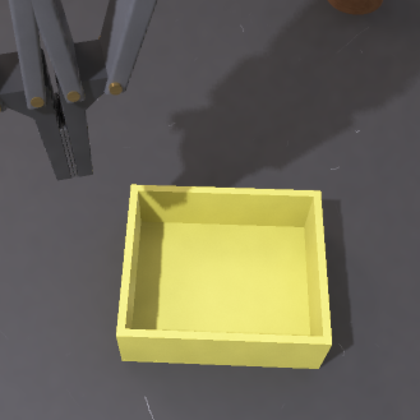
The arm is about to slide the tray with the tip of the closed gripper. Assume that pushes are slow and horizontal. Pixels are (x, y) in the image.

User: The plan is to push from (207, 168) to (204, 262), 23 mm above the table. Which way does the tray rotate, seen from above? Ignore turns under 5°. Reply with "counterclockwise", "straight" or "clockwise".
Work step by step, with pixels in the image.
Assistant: In the image, it goes mostly down.
The center of mass is at (222, 279). Projected to the push's height, it's at (223, 268).
The push's line passes left of the center of mass.
Pushing down, left of the center of mass, turns it counterclockwise.
Answer: counterclockwise
